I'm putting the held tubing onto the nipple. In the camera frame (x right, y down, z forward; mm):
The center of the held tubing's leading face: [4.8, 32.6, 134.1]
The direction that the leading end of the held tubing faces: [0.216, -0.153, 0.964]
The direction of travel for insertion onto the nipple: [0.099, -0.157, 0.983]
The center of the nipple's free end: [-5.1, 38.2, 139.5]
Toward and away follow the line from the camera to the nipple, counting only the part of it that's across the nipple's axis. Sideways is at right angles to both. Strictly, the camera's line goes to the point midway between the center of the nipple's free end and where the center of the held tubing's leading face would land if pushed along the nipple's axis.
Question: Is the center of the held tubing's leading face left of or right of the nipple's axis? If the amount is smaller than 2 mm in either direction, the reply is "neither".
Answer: Right
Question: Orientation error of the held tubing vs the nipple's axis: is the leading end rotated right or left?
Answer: Right
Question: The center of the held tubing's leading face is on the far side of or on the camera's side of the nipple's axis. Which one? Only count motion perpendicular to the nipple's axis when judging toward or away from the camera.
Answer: Camera's side
